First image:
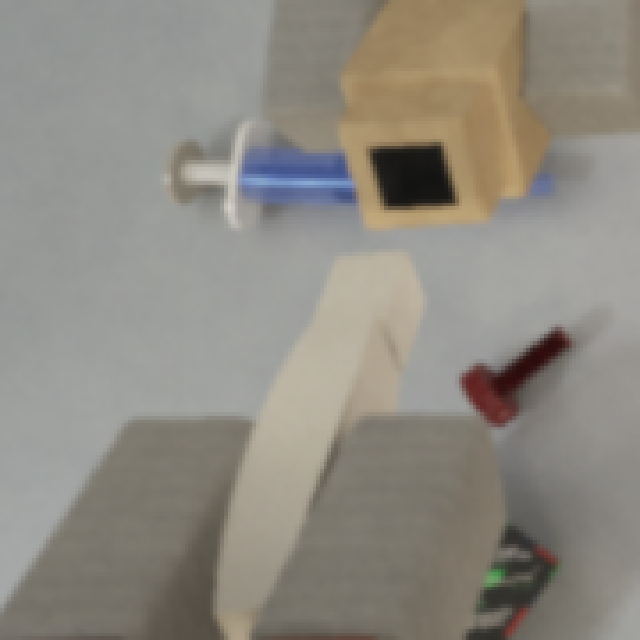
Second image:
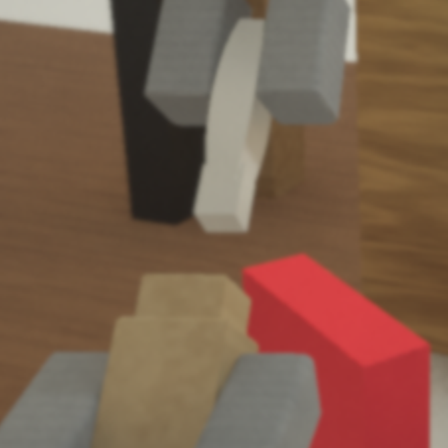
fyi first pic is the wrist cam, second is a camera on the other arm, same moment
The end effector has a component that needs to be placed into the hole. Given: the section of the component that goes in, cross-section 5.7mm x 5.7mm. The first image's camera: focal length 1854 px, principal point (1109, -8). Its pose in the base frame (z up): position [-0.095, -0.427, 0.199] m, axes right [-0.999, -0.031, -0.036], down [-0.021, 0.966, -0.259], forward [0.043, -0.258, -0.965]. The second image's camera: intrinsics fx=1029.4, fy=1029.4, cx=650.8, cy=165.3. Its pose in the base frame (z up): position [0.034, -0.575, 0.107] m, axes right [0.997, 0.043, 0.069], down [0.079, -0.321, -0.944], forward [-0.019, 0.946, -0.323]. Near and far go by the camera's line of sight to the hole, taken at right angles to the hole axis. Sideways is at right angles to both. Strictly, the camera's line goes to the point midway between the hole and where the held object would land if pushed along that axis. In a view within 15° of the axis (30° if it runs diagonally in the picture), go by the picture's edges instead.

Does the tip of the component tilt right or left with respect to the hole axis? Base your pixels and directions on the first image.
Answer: Left

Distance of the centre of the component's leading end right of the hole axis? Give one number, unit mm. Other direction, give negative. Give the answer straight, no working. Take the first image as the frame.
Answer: 1.6

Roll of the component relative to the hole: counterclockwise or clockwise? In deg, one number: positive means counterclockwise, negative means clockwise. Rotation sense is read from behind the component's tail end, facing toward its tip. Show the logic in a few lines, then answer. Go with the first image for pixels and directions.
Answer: Across its tip, its midline runs from (347, 281) to (417, 274)
Matched to the hole, that would run from (347, 280) to (417, 274)
So it's rolled about 1° counterclockwise
Final answer: 1

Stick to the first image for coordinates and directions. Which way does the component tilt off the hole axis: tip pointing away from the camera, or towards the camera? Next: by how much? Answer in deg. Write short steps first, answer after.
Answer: Tip at (382, 277)
20 mm back along its center line: (316, 466)
If it were straight, that would be at (297, 441)
The difference has a component of 19.1 px away from the camera
At about 10.49 px/mm, that's 19.1 / 10.49 = 1.8 mm
Its tail end leans asin(1.8 / 20) = 5° that way, so its tip points towards the camera
Final answer: Towards, 5°

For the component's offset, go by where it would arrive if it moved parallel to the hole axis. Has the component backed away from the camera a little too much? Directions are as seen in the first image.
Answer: Yes

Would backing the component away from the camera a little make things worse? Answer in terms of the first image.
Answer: Yes

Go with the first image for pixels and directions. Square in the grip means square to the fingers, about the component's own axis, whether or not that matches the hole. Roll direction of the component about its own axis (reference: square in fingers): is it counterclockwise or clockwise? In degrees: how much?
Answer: Counterclockwise, 4°
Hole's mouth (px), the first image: (413, 176)
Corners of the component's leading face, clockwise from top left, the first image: (337, 255), (408, 248), (426, 299), (357, 306)
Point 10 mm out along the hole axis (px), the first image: (377, 243)
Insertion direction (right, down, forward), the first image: [-0.04, -0.46, 0.89]
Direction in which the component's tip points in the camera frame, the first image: [-0.08, -0.57, 0.82]
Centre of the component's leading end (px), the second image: (220, 223)
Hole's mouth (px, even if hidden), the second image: (199, 285)
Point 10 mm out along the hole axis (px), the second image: (211, 216)
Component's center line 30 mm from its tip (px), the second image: (252, 54)
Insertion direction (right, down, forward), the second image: [0.01, 0.92, -0.40]
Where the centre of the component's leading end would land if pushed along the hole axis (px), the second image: (209, 292)
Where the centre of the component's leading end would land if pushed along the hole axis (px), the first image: (418, 208)
